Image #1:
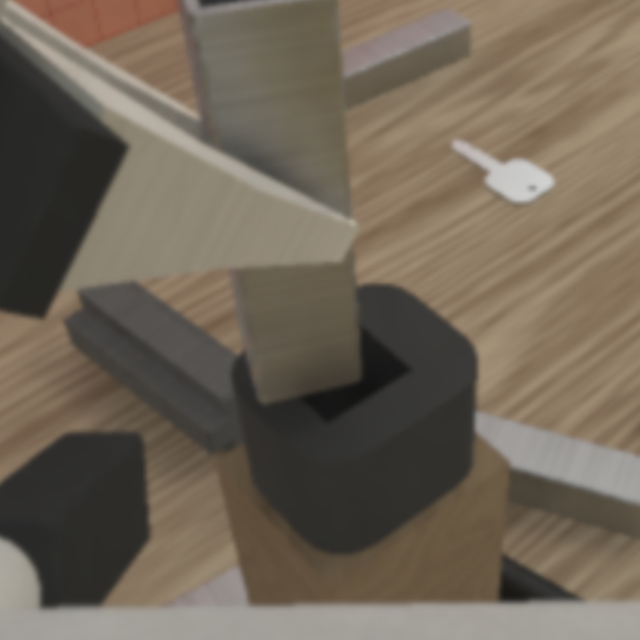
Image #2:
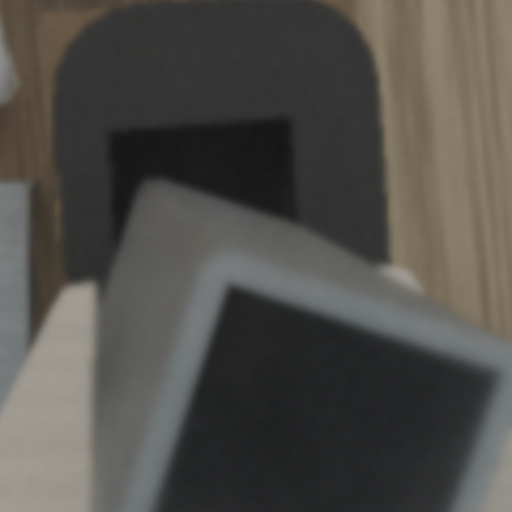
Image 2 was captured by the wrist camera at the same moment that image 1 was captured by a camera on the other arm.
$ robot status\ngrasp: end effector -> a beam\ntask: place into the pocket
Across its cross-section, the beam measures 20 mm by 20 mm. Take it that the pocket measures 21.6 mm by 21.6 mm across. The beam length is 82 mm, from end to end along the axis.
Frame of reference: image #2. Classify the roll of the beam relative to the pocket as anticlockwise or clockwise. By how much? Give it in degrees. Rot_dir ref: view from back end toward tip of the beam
clockwise, 23°
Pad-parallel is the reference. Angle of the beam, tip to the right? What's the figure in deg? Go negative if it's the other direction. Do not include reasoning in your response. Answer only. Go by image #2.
-6
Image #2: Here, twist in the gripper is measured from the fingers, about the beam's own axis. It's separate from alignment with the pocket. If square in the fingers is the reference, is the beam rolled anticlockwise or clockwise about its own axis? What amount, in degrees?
clockwise, 22°
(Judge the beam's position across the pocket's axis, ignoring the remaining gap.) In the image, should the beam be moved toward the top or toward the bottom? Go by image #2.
Top
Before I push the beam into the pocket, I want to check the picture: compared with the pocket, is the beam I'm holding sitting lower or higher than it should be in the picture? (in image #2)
lower
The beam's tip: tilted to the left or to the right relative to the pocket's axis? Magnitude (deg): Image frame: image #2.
left, 3°
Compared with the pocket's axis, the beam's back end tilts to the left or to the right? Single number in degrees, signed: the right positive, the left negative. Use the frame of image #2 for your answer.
3
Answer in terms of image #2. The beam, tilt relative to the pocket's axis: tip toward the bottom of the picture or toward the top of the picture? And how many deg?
up, 1°
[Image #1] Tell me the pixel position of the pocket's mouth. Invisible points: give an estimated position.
(337, 365)
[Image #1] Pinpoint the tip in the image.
(300, 354)
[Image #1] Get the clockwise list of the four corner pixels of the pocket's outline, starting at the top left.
(262, 361), (347, 313), (412, 369), (327, 423)
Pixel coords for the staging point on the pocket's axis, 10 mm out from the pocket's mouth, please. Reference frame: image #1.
(334, 331)
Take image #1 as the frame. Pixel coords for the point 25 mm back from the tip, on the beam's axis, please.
(288, 262)
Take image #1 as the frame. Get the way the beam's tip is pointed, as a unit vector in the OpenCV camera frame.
[-0.03, 0.64, 0.77]
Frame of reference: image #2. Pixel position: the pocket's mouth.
(205, 216)
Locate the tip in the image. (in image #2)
(200, 287)
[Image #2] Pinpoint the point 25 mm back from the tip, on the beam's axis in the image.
(222, 320)
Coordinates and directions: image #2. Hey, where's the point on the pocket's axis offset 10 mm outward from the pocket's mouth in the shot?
(209, 221)
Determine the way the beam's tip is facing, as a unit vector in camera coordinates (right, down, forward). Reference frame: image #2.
[-0.18, -0.16, 0.97]
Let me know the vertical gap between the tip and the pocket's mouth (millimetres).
7.5 mm
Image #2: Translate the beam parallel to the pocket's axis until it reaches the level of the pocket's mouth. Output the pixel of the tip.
(198, 280)
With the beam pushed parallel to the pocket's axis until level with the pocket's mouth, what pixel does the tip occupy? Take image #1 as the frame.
(303, 379)
